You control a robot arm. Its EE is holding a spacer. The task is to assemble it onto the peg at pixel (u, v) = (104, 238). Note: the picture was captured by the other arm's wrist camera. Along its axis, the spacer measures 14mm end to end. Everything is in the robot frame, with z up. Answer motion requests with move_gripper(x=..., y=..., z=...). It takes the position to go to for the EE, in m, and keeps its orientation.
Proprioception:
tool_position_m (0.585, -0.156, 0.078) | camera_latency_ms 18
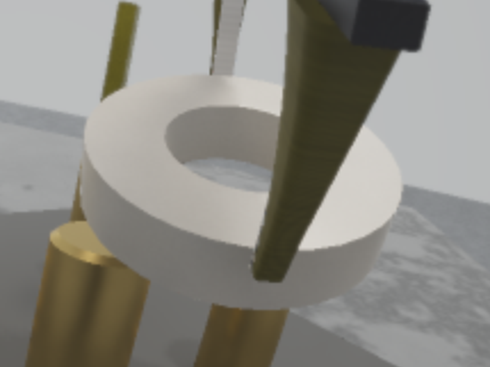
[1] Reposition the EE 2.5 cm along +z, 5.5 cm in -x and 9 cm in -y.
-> move_gripper(x=0.530, y=-0.246, z=0.103)
